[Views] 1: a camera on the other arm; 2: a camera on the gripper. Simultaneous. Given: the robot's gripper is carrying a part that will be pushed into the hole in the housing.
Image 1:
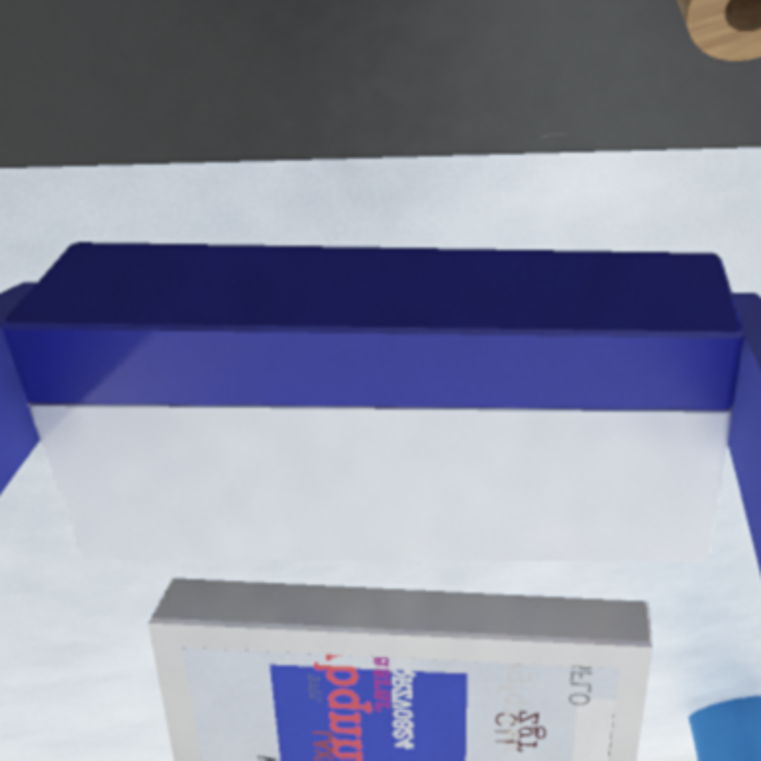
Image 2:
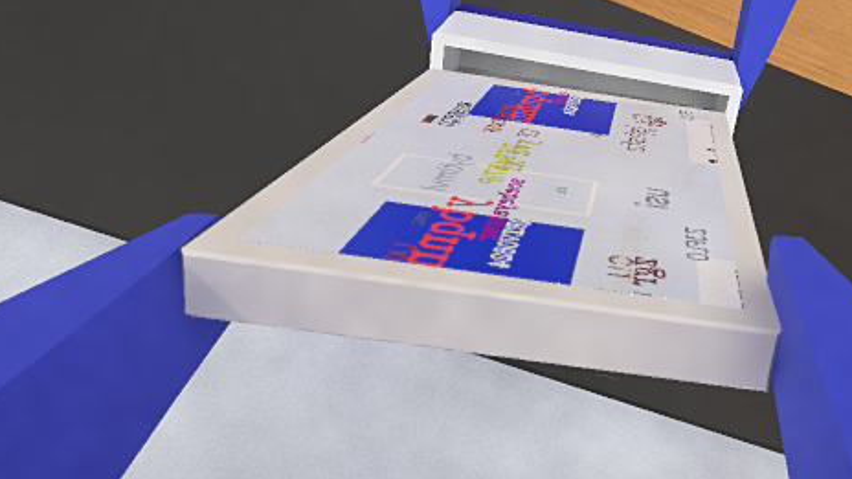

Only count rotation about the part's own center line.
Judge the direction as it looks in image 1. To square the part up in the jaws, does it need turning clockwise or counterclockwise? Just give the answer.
Clockwise
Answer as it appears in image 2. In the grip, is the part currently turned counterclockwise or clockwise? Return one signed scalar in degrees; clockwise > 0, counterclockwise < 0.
6
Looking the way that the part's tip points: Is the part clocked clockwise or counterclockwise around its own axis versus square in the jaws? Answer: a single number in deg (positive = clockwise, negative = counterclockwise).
6
